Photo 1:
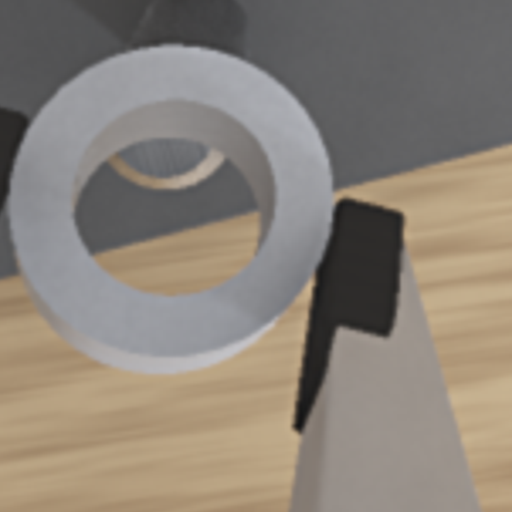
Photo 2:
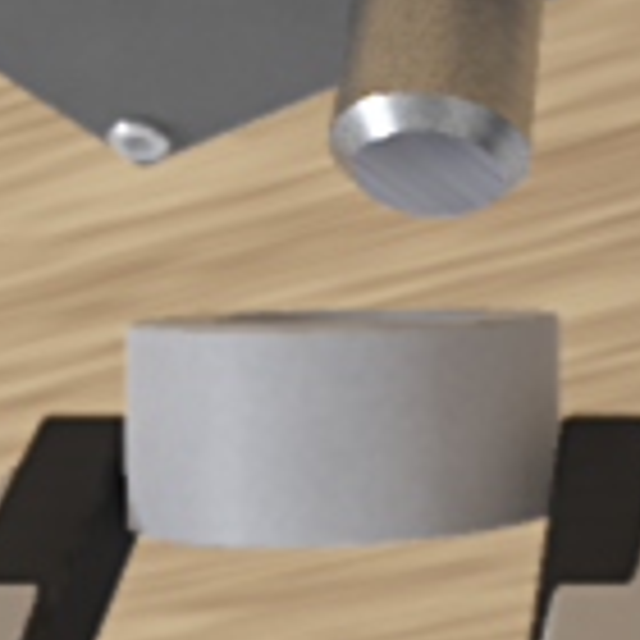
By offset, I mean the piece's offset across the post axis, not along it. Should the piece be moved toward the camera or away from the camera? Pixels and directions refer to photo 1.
toward the camera
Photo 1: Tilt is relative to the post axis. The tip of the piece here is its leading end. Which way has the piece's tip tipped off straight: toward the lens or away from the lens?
Away from the lens, by 33°.
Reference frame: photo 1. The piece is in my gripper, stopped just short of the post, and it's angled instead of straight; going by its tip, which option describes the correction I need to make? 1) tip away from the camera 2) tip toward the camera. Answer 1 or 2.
2
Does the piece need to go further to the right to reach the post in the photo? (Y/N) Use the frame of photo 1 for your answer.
N
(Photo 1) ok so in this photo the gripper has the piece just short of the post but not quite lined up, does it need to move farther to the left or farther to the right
farther to the left
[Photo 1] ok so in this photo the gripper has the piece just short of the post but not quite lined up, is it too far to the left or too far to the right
too far to the right
